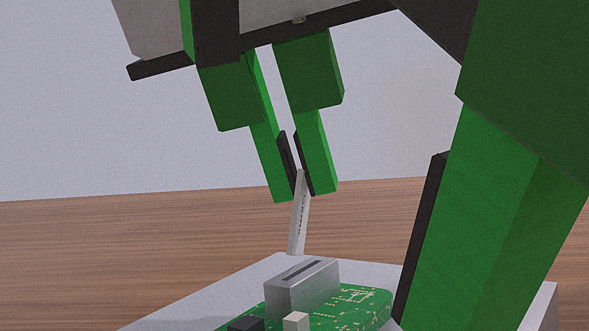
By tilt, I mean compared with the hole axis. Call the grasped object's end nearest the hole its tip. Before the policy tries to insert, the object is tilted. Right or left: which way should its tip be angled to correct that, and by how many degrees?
Right, 12.8 degrees
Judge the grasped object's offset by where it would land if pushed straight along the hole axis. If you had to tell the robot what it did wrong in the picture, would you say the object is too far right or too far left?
I'd say it's too far left.
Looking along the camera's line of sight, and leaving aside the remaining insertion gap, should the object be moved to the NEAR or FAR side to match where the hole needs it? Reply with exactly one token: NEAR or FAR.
NEAR
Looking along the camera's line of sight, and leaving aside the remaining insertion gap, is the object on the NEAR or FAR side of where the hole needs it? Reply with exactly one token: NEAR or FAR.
FAR
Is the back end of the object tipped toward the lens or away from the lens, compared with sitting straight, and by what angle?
Away from the lens, 15.2°
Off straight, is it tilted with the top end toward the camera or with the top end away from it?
Top away
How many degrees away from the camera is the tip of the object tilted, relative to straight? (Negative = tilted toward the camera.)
-15.2°
